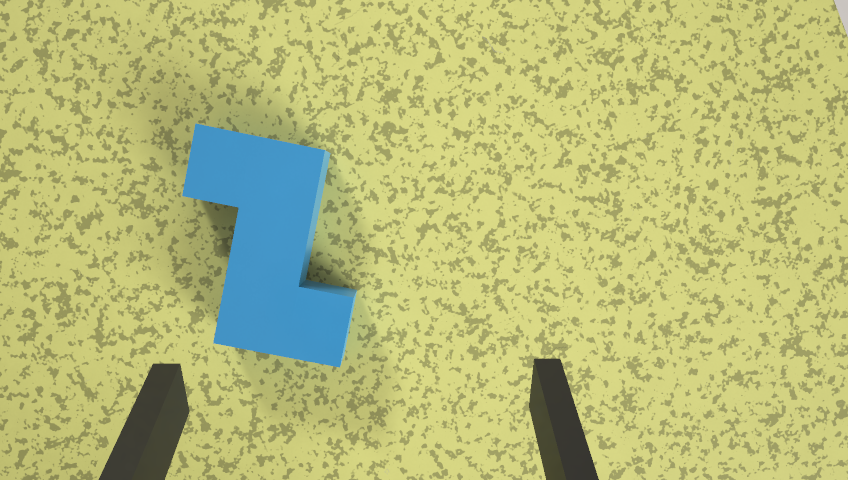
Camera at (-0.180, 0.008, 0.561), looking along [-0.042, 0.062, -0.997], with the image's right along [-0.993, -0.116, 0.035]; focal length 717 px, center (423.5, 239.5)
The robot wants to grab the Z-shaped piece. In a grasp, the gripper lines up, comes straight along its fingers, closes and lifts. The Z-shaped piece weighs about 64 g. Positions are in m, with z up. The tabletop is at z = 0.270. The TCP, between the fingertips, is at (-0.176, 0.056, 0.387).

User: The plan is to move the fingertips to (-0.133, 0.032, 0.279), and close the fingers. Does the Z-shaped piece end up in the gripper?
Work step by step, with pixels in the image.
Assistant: Open fingertips: (161, 238) and (380, 237)
Their height above the table: 0.009 m
Way in: clear.
The fingers overlap it by 0.017 m from their tips.
Width at the pads: 0.031 m
Once gripped, the pads press on it head-on.
Weight: about 64 g
Center of mass: (273, 245)
The pads can hold that.
Answer: Yes.

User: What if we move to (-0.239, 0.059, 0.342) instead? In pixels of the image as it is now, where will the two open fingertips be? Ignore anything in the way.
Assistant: (430, 376) and (700, 372)

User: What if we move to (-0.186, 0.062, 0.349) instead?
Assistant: (253, 373) and (537, 369)
